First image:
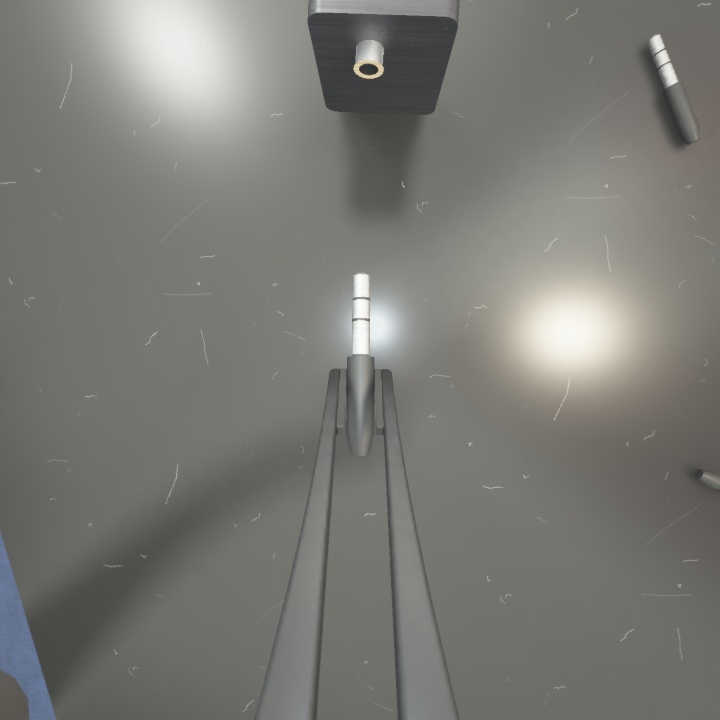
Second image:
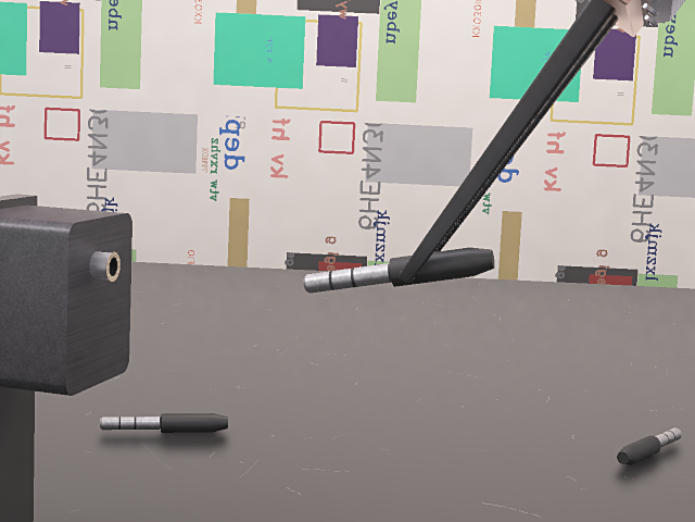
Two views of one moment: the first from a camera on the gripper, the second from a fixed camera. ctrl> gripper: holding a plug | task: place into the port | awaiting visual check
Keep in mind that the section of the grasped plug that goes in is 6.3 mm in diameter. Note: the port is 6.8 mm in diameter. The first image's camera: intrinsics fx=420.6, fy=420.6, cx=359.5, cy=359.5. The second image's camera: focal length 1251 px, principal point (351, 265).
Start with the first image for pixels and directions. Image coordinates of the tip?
(361, 274)
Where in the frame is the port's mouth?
(368, 69)
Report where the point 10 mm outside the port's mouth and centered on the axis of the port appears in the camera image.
(367, 99)
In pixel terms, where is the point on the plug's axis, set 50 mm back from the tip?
(360, 415)
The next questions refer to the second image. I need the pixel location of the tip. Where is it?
(305, 284)
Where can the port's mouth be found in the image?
(113, 266)
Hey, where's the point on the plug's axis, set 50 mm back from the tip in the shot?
(452, 264)
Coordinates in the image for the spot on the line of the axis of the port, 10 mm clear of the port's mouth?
(139, 269)
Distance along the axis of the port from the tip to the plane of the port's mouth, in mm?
70 mm
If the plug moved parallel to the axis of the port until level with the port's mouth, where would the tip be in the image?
(115, 266)
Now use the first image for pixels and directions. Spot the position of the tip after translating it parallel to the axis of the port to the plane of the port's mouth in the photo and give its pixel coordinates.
(372, 69)
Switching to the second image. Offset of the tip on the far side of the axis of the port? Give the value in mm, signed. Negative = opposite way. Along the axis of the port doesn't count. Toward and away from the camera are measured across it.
1
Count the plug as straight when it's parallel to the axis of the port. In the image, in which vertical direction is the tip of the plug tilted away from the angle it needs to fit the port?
Down
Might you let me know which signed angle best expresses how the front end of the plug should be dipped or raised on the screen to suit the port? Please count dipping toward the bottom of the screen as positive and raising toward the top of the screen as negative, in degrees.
-12°
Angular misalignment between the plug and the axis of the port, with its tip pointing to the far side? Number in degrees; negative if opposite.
-1
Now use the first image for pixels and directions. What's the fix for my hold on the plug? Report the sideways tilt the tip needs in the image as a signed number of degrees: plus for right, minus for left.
2°
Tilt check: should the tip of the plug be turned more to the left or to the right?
right
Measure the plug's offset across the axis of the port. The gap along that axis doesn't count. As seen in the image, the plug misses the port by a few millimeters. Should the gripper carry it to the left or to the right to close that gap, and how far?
To the left, 1 mm
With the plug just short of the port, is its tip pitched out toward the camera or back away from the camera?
Back away from the camera
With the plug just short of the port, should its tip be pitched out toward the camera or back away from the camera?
Out toward the camera
